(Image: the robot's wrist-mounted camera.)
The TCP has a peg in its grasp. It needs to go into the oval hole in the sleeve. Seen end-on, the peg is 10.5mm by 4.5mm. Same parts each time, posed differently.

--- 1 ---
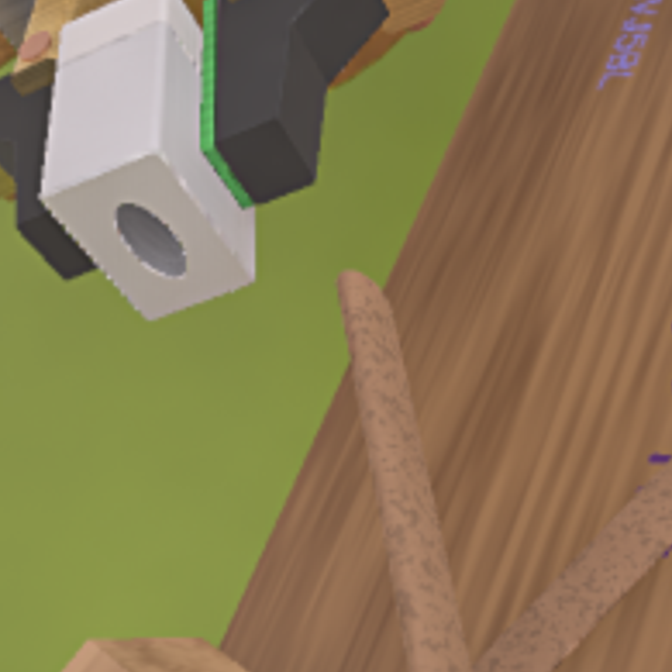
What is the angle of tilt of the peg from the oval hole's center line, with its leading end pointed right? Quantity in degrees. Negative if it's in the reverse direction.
-5.1
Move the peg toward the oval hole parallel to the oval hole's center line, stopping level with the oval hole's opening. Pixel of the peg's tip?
[363, 281]

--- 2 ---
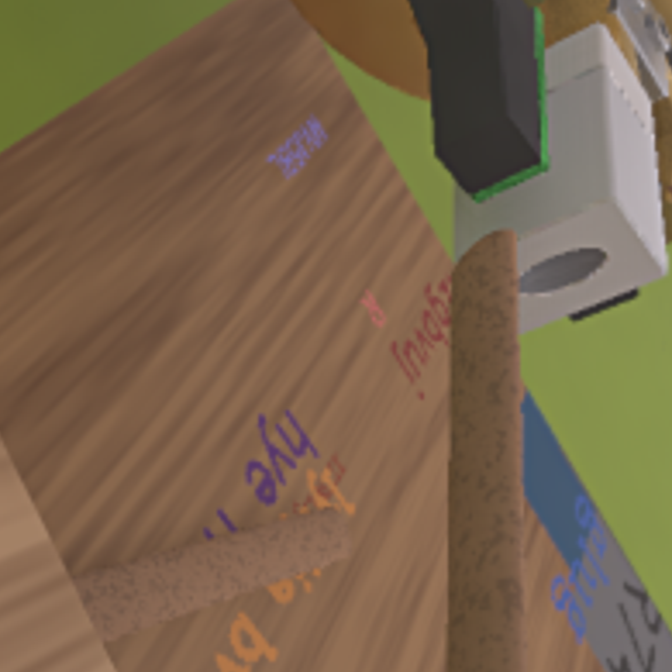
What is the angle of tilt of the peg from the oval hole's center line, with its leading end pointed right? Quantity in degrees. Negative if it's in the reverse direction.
0.0
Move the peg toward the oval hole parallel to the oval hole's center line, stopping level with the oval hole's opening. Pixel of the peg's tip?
[482, 230]

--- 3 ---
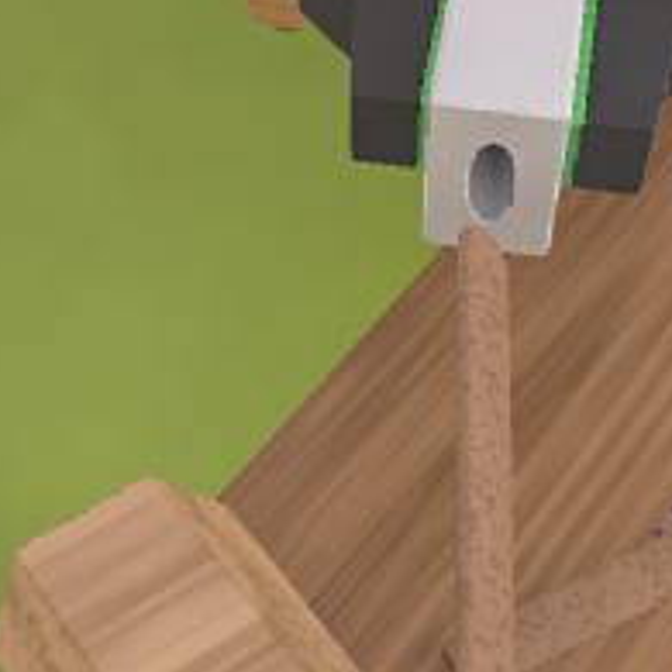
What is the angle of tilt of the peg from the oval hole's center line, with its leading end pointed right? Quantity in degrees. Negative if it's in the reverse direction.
-6.7
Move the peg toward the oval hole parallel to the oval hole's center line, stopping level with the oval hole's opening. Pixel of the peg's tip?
[489, 211]

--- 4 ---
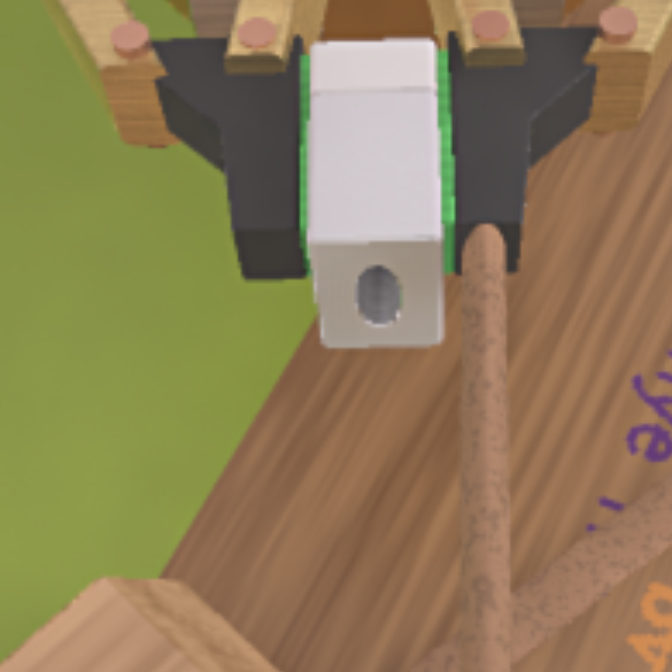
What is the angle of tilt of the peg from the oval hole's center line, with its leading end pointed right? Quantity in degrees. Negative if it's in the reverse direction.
2.3
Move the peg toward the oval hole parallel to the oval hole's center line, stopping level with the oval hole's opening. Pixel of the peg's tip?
[482, 250]
